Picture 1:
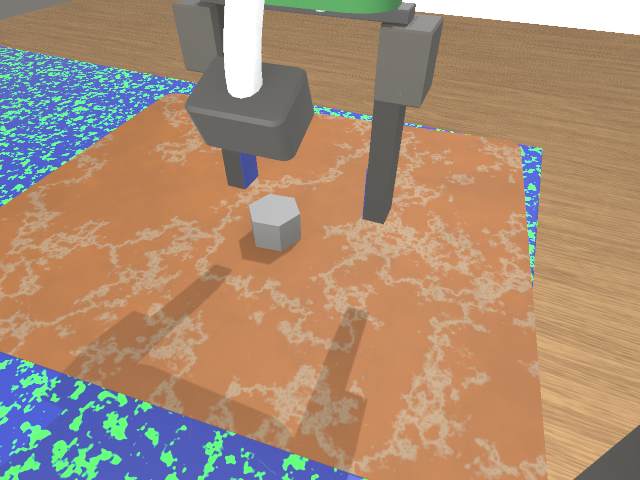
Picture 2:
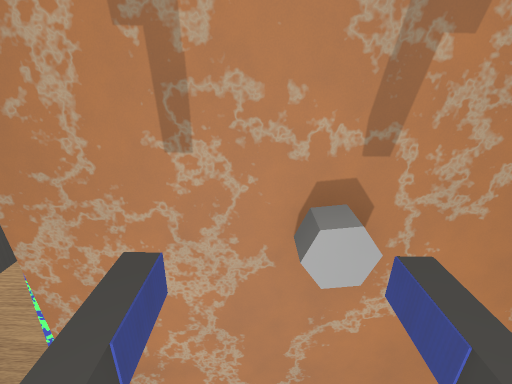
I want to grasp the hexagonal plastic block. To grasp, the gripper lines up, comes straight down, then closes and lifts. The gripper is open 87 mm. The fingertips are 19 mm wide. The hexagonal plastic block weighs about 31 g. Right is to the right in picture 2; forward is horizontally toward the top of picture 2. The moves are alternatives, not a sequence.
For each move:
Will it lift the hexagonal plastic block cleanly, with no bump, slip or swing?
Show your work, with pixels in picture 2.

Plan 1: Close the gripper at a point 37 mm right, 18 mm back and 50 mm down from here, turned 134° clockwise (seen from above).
Open fingertips: [279, 285] and [397, 195]
Their height above the table: 14 mm
Way in: clear.
The fingers overlap it by 13 mm from their tips.
Width at the pads: 40 mm
Once gripped, the pads press on it about 5° from head-on.
Weight: about 31 g
Center of mass: [334, 245], 1 mm horizontally from the middle of where it's gripped
The pads can hold that.
Answer: Yes

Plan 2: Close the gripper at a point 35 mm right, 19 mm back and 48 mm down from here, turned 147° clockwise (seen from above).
Open fingertips: [266, 278] and [401, 210]
Their height above the table: 15 mm
Way in: clear.
The fingers overlap it by 12 mm from their tips.
Width at the pads: 39 mm
Once gripped, the pads press on it head-on.
Weight: about 31 g
Center of mass: [334, 245], 2 mm horizontally from the middle of where it's gripped
The pads can hold that.
Answer: Yes

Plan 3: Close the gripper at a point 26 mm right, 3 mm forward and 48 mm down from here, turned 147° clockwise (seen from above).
Open fingertips: [251, 248] and [393, 173]
Their height above the table: 16 mm
Way in: clear.
The fingers overlap it by 11 mm from their tips.
They meet a corner or a slope.
That's too steep for friction to hold.
Answer: No

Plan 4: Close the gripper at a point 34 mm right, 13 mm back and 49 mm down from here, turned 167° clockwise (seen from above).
Open fingertips: [256, 249] and [406, 223]
Their height above the table: 14 mm
Way in: clear.
The fingers overlap it by 13 mm from their tips.
Width at the pads: 43 mm
Once gripped, the pads press on it head-on.
Weight: about 31 g
Center of mass: [334, 245], 6 mm horizontally from the middle of where it's gripped
The pads can hold that.
Answer: Yes

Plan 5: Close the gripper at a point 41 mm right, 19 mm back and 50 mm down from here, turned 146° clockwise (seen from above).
Open fingertips: [275, 277] and [409, 209]
Their height above the table: 14 mm
Way in: clear.
The fingers overlap it by 13 mm from their tips.
Width at the pads: 39 mm
Once gripped, the pads press on it head-on.
Weight: about 31 g
Center of mass: [334, 245], 2 mm horizontally from the middle of where it's gripped
The pads can hold that.
Answer: Yes

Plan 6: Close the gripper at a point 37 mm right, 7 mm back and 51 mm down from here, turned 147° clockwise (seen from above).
Open fingertips: [270, 259] and [407, 188]
Their height above the table: 13 mm
Way in: clear.
The fingers overlap it by 14 mm from their tips.
Width at the pads: 38 mm
Once gripped, the pads press on it head-on.
Weight: about 31 g
Center of mass: [334, 245], 12 mm horizontally from the middle of where it's gripped
The pads can hold that.
Answer: Yes

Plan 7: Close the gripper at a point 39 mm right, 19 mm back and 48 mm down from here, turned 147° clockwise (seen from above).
Open fingertips: [272, 278] and [408, 211]
Their height above the table: 15 mm
Way in: clear.
The fingers overlap it by 12 mm from their tips.
Width at the pads: 39 mm
Once gripped, the pads press on it head-on.
Weight: about 31 g
Center of mass: [334, 245], 1 mm horizontally from the middle of where it's gripped
The pads can hold that.
Answer: Yes
